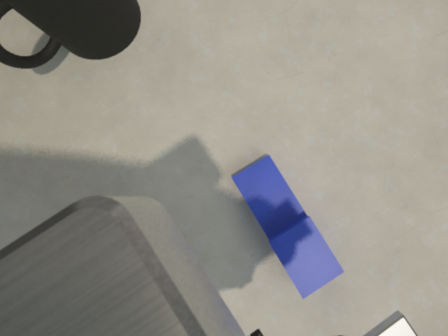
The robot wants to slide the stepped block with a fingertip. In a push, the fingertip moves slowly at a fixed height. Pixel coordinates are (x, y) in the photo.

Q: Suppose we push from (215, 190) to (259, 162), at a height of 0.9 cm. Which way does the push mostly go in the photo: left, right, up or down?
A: right

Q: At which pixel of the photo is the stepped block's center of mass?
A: (291, 232)

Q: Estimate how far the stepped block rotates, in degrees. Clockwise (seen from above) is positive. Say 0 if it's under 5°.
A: 24
